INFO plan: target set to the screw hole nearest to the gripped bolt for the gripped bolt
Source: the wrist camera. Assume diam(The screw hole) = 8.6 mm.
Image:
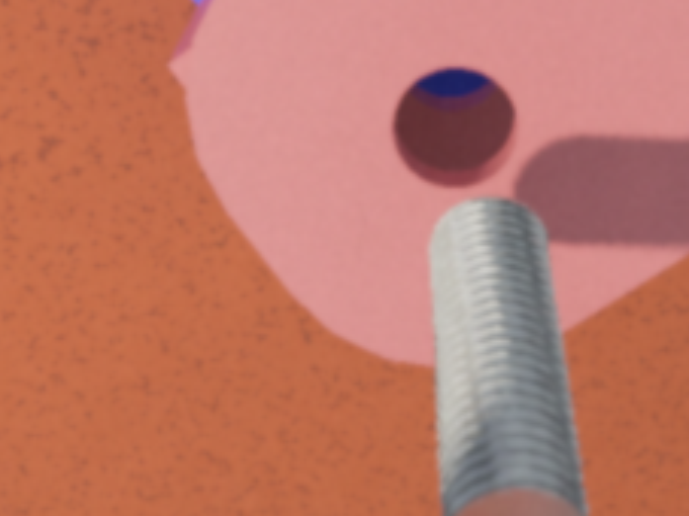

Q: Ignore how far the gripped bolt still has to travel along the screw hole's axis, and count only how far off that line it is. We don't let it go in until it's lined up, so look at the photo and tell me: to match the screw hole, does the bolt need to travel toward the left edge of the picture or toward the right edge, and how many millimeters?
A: Toward the left edge, 1.7 mm
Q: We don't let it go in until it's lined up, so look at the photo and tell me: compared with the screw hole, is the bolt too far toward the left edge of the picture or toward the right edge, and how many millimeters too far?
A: Toward the right edge, 1.7 mm
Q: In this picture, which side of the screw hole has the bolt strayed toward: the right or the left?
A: It has strayed toward the right.
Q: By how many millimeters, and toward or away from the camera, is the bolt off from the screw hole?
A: 5.9 mm away from the camera.
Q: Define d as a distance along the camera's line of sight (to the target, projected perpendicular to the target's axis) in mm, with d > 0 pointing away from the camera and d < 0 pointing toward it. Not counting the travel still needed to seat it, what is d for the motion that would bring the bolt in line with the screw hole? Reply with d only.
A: -5.9
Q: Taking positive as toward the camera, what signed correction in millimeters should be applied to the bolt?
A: +5.9 mm
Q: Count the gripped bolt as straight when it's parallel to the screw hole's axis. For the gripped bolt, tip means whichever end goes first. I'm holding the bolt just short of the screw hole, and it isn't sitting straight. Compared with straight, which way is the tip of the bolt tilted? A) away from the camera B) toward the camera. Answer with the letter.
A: B
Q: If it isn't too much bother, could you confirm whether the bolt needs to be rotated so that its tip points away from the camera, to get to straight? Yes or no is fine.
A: Yes
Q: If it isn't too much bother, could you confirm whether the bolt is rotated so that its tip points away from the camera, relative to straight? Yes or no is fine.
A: No
